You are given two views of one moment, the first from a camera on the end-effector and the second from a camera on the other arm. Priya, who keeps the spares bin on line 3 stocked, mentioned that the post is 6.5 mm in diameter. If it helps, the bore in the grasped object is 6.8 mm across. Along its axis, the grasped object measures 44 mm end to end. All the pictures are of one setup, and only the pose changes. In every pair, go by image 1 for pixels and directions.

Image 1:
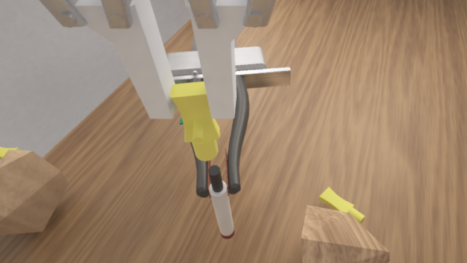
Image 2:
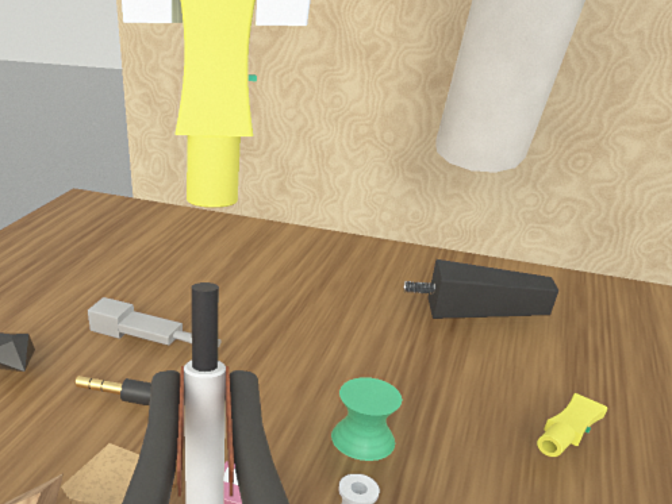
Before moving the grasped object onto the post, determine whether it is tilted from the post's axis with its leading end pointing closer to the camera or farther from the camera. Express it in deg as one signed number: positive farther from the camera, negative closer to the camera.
-3
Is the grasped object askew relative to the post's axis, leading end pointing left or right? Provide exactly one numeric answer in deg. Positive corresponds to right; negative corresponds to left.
+1
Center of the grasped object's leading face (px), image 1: (206, 151)
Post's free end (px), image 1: (214, 170)
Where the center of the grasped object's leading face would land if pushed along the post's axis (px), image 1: (211, 171)

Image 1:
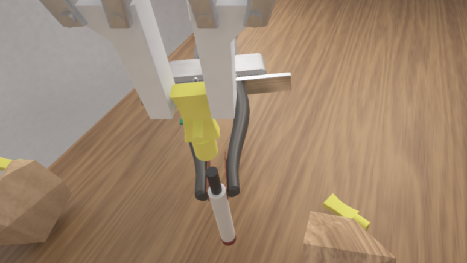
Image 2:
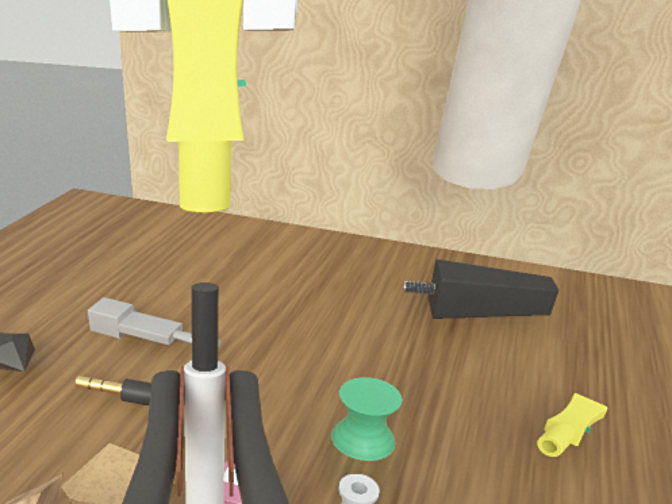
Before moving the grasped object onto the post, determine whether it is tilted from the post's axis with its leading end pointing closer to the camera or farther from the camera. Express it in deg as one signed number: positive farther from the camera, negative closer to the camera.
0
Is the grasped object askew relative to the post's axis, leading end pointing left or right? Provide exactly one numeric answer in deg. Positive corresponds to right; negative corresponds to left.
0
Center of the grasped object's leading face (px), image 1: (206, 151)
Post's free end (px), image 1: (211, 171)
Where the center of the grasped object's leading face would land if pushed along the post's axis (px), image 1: (211, 171)

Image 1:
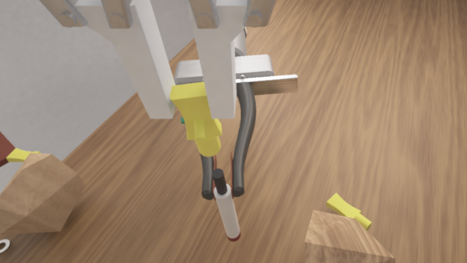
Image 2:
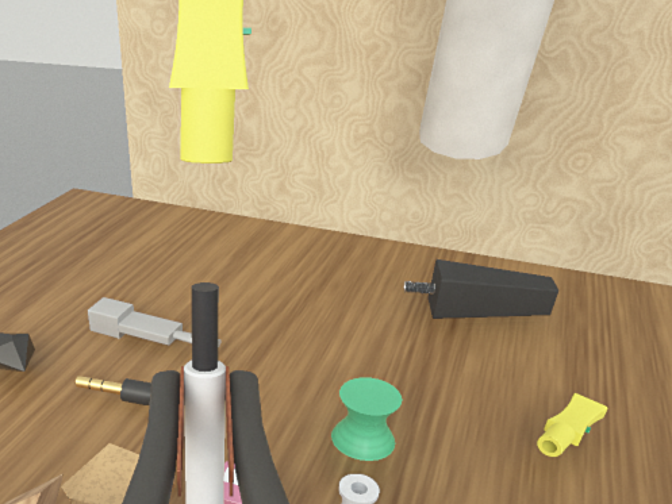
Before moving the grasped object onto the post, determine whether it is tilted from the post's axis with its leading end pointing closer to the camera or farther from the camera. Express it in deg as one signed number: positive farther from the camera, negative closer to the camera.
+3
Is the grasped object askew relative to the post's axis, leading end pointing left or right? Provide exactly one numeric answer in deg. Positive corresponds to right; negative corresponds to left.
+2
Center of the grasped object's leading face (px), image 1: (209, 147)
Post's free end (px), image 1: (217, 173)
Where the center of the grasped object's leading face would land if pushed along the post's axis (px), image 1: (217, 175)

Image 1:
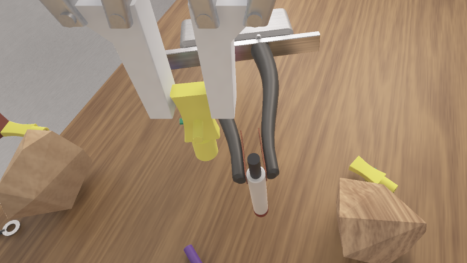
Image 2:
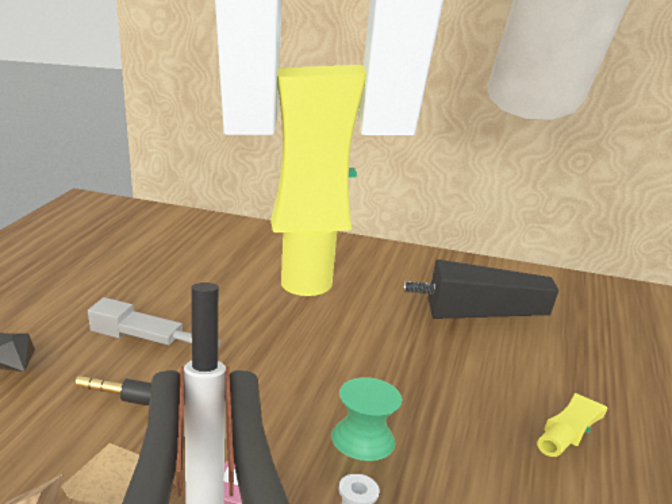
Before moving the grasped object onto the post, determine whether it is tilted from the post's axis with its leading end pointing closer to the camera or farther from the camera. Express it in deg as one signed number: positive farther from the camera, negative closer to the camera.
-10
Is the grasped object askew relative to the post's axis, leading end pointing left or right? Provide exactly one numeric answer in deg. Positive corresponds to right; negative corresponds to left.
-4
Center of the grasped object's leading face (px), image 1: (206, 151)
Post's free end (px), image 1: (253, 158)
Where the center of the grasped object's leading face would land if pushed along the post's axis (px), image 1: (207, 154)

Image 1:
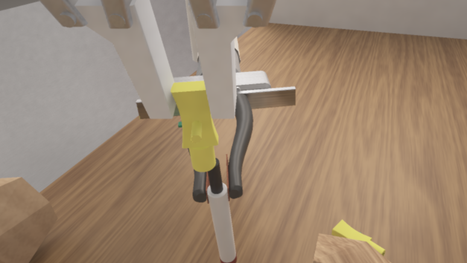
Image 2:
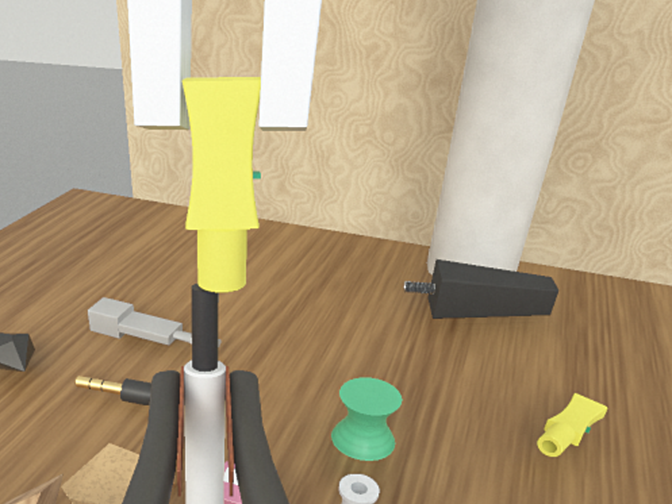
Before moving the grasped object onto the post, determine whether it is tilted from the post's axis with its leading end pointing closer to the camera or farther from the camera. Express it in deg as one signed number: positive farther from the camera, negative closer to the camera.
-3
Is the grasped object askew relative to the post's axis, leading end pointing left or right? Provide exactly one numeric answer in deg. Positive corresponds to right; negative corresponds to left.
-1
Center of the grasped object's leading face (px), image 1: (204, 164)
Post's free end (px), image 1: (212, 162)
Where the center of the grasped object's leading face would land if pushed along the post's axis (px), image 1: (204, 164)
